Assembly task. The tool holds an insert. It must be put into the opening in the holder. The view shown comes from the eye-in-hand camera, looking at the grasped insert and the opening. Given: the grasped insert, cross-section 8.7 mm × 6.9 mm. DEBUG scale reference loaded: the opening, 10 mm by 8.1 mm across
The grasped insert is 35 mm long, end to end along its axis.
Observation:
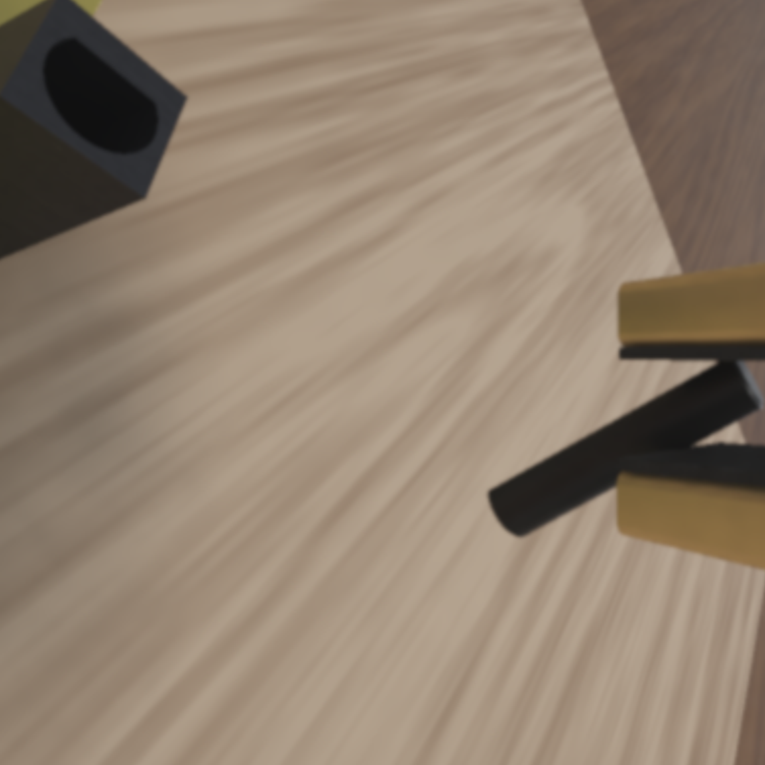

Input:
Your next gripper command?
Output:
Swing the insert's tail end 14° down in the image and 11° towards the camera, pivoting on its leading end. Turn it 28° clockwise, as seen from its tail end. Move the insert 0.051 m up in the image and 0.035 m towards the camera. Then push it straight in.
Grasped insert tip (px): [505, 507]
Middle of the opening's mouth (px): [104, 96]
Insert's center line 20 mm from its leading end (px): [640, 432]
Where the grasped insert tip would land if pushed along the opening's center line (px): [489, 510]
